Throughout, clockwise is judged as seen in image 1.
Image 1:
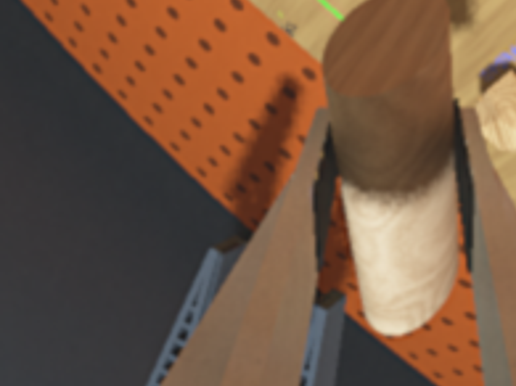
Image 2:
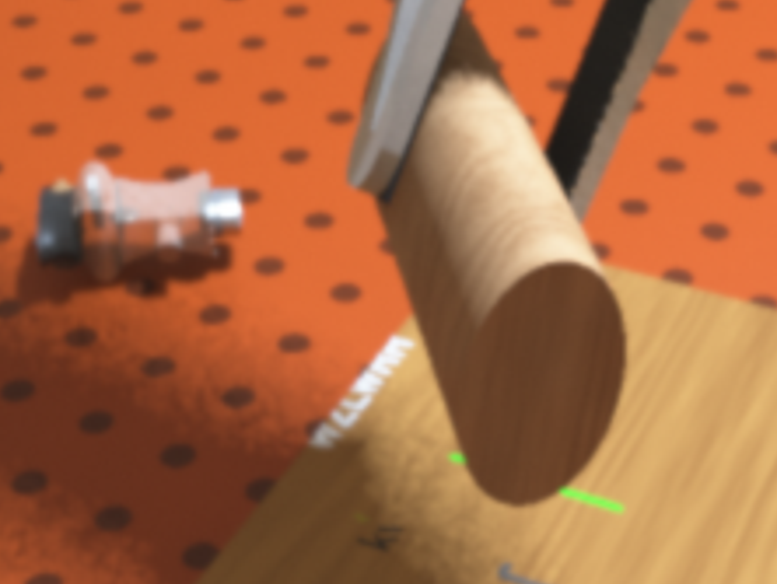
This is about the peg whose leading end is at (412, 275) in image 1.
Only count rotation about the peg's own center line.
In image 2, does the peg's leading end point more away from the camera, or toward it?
toward

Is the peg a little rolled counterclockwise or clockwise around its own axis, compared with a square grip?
clockwise
